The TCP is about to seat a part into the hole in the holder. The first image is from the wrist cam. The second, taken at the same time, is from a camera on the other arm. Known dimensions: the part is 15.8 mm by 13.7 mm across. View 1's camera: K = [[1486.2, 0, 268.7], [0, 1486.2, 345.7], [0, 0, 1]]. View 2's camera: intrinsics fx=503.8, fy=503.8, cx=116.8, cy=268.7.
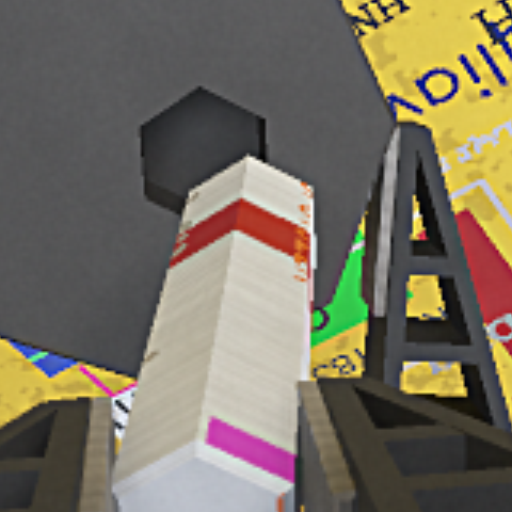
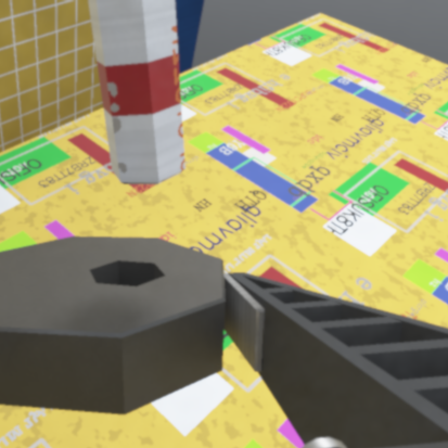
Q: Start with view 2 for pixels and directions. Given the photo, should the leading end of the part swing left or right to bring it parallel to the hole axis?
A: left
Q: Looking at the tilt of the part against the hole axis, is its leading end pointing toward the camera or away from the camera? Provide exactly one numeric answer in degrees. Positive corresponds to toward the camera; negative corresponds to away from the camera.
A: -11
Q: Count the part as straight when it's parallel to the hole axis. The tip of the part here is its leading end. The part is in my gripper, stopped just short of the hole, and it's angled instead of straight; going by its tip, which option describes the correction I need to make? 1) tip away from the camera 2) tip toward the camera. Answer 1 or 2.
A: 2
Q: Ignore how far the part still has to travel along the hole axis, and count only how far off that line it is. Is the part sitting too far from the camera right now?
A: No
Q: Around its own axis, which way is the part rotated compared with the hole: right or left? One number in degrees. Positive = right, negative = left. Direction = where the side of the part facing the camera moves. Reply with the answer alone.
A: 0
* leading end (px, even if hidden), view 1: (253, 219)
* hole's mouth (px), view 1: (204, 158)
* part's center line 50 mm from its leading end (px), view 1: (218, 440)
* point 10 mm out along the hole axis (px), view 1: (207, 171)
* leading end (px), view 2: (148, 173)
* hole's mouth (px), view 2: (126, 272)
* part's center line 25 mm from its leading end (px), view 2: (135, 44)
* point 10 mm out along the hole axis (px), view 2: (125, 230)
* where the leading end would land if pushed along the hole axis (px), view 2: (149, 275)
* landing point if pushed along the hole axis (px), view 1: (241, 185)
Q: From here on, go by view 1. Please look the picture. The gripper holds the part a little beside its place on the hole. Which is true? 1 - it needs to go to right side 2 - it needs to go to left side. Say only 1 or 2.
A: 2
